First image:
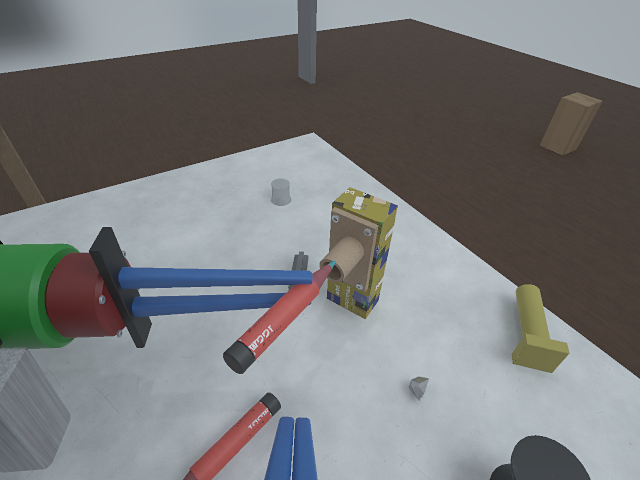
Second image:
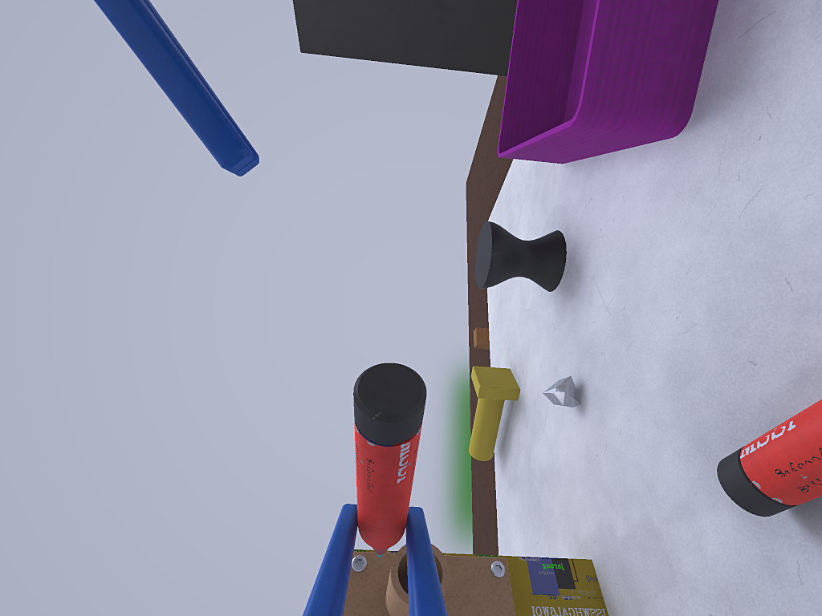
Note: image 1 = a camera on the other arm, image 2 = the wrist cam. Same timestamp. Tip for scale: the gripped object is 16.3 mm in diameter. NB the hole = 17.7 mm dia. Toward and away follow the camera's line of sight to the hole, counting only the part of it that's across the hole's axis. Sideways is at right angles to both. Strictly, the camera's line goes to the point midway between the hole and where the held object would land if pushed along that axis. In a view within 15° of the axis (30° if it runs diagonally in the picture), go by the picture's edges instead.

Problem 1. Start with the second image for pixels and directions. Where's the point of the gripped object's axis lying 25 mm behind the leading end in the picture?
(381, 530)
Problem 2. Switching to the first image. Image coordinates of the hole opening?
(331, 271)
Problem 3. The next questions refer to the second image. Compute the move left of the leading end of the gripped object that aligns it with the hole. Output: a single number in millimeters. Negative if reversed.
-16.8
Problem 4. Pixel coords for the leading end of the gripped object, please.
(380, 555)
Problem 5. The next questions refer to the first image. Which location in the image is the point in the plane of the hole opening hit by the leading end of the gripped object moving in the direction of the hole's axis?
(337, 258)
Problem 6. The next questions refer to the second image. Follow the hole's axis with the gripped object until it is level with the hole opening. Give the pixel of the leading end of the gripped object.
(379, 558)
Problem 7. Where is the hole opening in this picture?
(420, 572)
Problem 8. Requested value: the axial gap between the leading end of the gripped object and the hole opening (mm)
3.2
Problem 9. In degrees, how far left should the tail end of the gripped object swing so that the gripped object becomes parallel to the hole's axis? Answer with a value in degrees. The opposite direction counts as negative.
-1.2
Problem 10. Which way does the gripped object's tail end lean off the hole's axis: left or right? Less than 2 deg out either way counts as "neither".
neither
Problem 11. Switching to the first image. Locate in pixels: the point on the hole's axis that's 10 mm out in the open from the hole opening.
(324, 278)
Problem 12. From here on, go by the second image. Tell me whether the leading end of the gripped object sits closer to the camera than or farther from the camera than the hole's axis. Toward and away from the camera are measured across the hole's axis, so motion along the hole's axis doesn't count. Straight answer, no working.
farther
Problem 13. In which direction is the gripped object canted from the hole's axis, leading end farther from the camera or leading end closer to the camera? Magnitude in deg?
1.8 deg farther
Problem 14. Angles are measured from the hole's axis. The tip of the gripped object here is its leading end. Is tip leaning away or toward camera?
away
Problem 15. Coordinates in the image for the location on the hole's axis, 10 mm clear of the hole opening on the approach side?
(423, 563)
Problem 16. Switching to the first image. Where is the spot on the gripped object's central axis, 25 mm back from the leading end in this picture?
(315, 280)
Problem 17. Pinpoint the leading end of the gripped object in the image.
(335, 261)
